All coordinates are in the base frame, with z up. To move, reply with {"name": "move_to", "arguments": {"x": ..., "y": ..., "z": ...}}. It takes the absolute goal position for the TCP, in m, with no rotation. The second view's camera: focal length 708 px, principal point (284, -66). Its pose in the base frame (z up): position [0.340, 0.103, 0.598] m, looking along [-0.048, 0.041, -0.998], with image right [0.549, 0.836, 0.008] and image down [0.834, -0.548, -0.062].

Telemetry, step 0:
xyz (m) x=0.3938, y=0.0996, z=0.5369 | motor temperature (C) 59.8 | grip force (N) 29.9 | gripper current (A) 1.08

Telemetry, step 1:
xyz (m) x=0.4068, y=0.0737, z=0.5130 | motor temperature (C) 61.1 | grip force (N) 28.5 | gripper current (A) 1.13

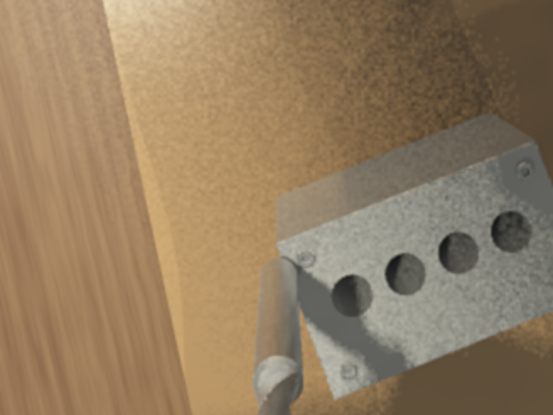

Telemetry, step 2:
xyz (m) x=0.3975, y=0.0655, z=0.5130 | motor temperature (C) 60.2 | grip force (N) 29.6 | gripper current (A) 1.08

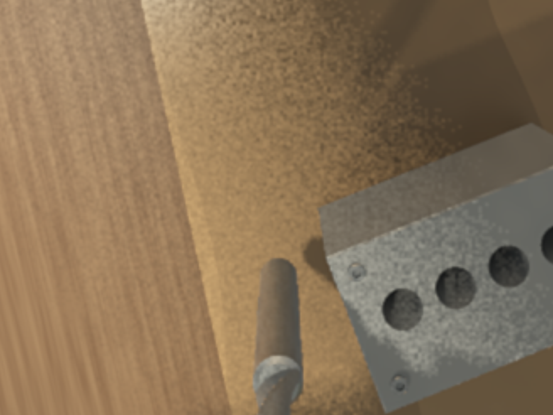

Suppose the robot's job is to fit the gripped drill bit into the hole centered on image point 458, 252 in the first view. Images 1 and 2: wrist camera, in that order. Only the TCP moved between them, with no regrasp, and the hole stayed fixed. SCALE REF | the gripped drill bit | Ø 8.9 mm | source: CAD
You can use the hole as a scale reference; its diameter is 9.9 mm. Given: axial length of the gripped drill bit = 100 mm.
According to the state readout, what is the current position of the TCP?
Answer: x=0.3975, y=0.0655, z=0.5130
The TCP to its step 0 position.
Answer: {"name": "move_to", "arguments": {"x": 0.3938, "y": 0.0996, "z": 0.5369}}
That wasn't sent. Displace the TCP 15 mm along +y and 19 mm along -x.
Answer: {"name": "move_to", "arguments": {"x": 0.3785, "y": 0.0805, "z": 0.5130}}
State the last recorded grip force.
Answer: 29.6 N
